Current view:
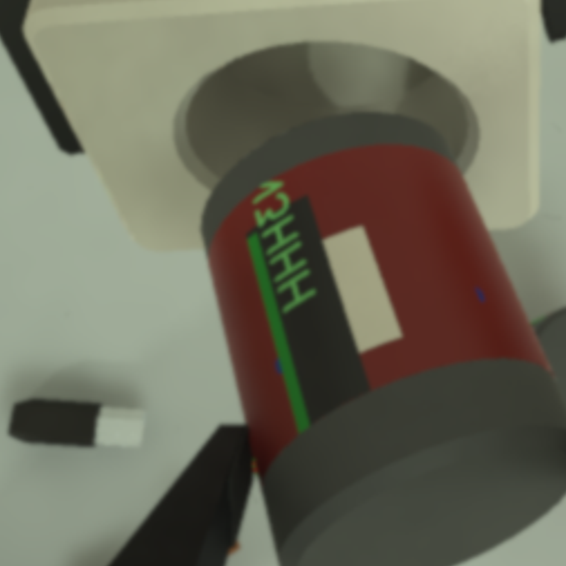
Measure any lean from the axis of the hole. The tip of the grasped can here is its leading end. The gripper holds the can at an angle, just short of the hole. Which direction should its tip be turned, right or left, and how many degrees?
Right, 17.1 degrees
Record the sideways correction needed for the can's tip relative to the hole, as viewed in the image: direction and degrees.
Right, 17.1°
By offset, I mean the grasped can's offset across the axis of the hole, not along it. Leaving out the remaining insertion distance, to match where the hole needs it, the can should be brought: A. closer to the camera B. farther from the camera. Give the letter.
A
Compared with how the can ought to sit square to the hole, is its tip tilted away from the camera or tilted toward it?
Away from the camera
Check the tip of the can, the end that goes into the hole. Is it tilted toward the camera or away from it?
Away from it
